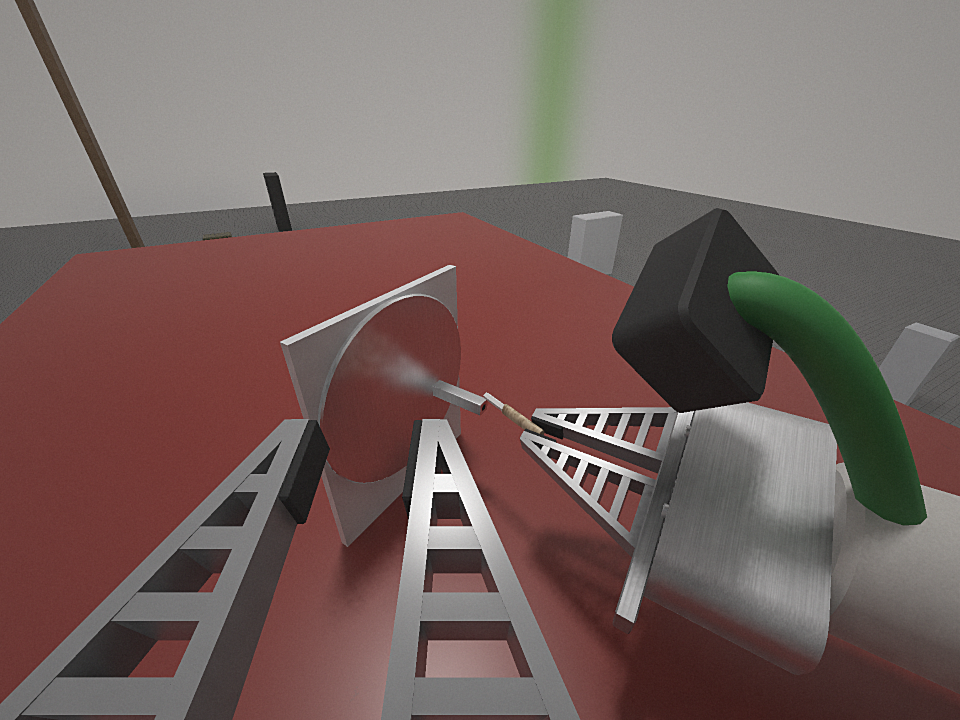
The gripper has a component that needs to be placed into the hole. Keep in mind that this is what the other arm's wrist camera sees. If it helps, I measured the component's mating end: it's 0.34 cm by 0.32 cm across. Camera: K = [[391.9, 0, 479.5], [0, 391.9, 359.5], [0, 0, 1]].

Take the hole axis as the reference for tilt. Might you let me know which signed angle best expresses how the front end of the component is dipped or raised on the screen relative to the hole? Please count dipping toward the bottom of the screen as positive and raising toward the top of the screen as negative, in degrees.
-12°

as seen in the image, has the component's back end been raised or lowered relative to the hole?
it's been lowered.

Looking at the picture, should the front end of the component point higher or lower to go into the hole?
lower

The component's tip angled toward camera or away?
away

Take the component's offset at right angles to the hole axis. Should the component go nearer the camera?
No

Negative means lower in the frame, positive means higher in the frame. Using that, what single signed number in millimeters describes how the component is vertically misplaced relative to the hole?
+6.2 mm

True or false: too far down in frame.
False

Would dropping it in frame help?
Yes
